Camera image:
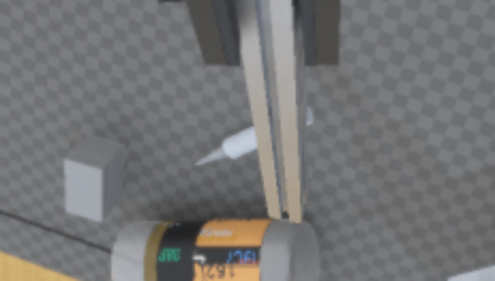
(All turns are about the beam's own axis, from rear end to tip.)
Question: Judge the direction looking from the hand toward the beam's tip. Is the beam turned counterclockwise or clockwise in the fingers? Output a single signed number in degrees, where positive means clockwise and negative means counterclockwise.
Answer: +12
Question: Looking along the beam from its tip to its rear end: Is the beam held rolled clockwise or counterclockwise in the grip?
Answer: counterclockwise
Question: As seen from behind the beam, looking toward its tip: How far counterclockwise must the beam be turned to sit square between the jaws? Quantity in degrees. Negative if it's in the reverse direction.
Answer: +12
